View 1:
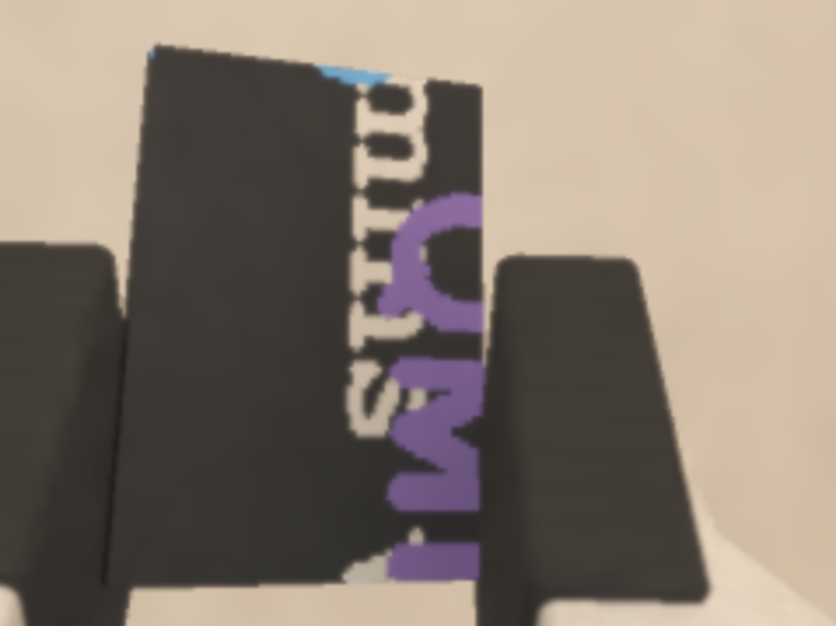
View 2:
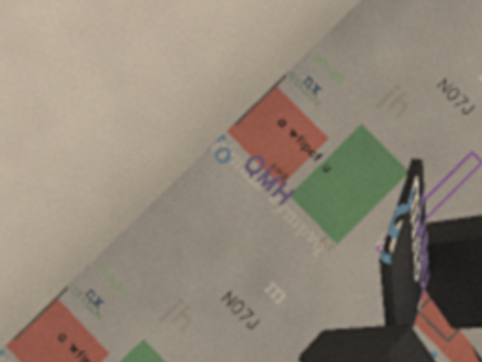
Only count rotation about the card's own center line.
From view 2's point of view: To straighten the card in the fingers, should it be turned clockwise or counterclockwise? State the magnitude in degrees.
Clockwise, 22.0 degrees
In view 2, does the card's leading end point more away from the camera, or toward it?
Toward
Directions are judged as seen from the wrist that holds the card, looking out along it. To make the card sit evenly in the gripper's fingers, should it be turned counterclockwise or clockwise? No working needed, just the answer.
Counterclockwise
